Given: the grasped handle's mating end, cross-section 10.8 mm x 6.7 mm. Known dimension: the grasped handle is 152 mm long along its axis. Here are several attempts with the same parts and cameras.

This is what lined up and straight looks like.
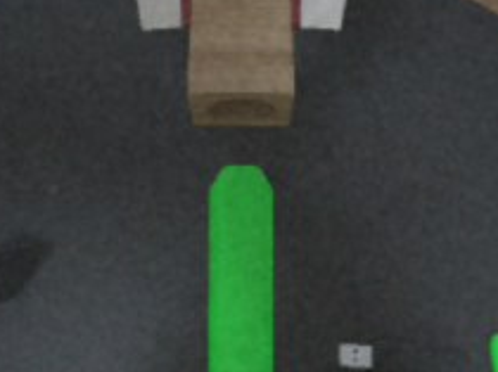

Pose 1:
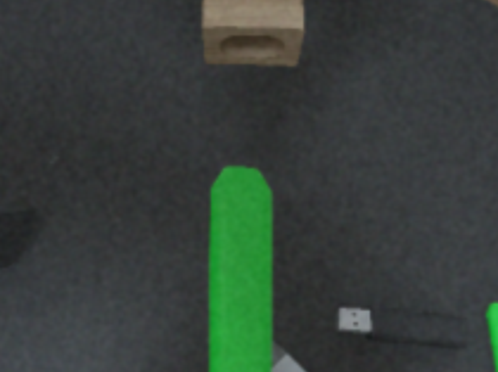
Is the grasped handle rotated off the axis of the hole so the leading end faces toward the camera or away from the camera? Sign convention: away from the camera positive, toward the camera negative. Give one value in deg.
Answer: 0.0

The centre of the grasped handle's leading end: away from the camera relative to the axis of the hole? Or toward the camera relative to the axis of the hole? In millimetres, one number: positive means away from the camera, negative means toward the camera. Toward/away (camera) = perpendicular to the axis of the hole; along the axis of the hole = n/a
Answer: 1

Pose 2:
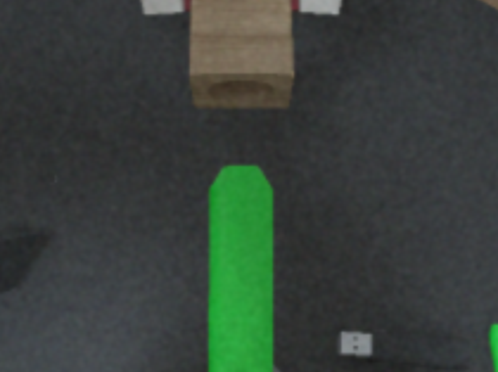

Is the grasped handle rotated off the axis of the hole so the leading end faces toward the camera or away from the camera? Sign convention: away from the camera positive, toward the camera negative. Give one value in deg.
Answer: 0.0

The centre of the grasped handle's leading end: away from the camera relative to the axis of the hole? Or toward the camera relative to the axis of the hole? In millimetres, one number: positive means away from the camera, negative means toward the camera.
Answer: -1

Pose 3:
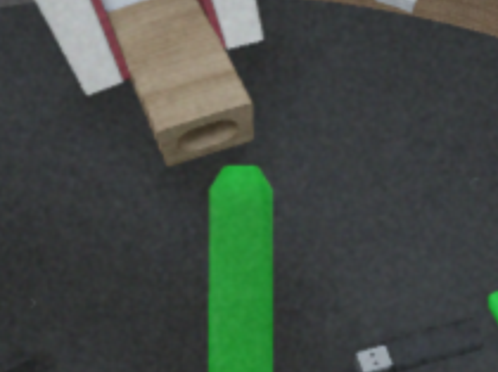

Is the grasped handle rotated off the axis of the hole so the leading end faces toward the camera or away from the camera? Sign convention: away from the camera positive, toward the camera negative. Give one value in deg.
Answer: -4.9

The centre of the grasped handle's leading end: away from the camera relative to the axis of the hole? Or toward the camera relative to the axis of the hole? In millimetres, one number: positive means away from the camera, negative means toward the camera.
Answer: -4

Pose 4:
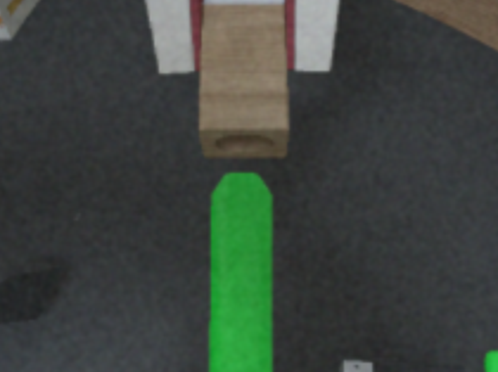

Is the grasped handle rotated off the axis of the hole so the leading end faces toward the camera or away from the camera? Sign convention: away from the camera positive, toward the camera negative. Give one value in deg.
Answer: 0.0

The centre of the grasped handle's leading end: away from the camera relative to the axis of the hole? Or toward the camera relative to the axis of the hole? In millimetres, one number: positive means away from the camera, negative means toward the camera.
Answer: -14

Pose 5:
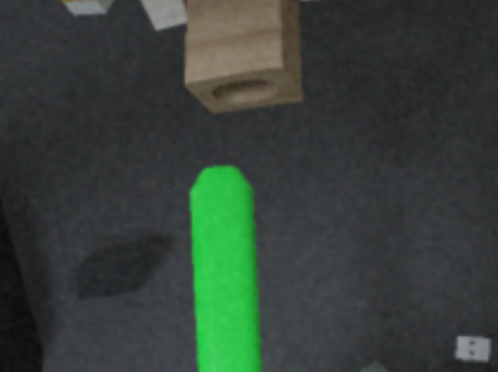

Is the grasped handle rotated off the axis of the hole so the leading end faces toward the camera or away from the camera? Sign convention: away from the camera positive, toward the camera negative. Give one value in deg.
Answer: 0.5

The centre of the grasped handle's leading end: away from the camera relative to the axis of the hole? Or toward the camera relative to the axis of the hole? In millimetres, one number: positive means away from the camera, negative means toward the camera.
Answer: 1

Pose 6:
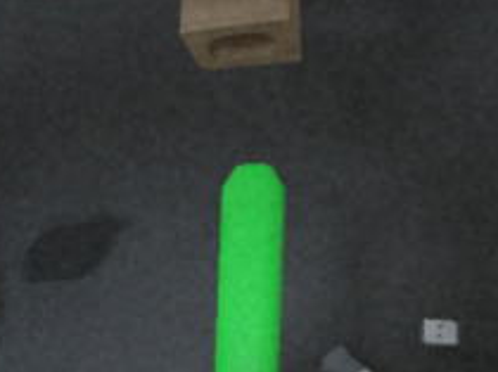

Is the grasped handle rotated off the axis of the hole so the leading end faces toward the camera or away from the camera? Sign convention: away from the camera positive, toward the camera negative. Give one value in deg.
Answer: -0.6

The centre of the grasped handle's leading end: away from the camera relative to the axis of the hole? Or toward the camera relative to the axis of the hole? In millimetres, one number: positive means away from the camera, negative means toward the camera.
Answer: 8

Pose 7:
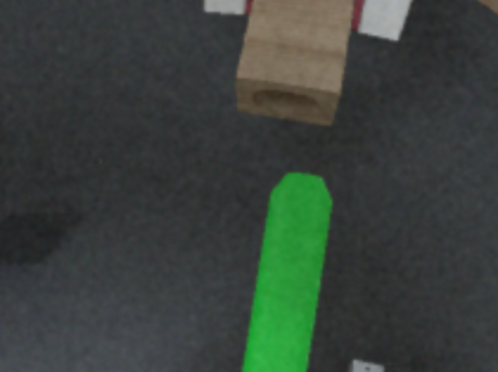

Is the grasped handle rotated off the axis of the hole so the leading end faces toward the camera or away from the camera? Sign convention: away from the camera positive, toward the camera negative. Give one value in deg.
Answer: 0.3

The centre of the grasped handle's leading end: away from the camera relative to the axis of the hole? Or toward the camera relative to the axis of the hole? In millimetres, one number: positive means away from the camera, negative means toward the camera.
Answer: 2
